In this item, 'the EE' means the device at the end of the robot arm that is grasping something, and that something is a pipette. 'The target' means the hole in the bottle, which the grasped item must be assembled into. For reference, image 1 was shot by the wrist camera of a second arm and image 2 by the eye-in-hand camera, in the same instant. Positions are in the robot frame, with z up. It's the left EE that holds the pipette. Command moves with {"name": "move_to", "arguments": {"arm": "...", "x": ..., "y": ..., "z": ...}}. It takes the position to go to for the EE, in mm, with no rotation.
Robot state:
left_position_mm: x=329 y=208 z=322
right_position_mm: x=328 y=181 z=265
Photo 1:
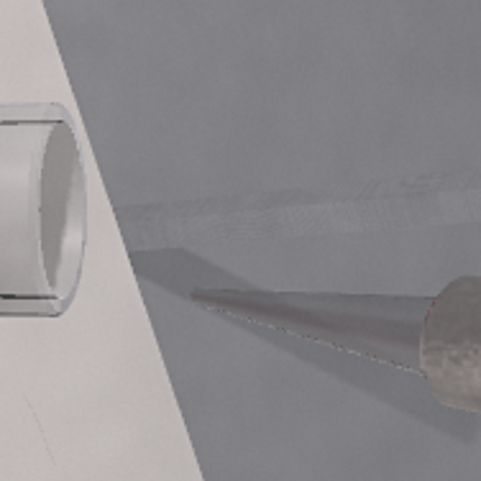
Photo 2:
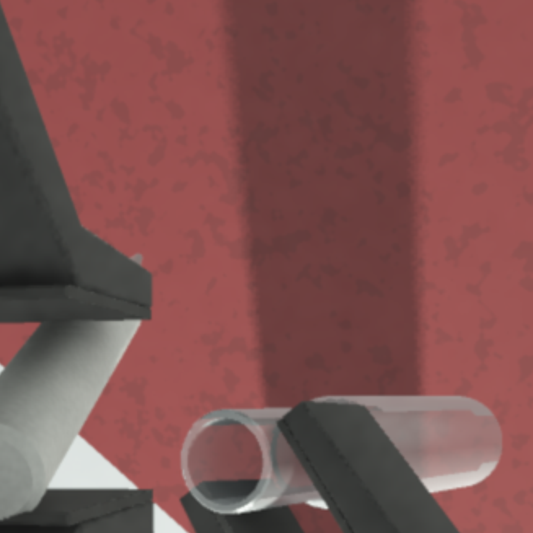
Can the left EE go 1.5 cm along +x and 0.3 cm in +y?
{"name": "move_to", "arguments": {"arm": "left", "x": 344, "y": 211, "z": 322}}
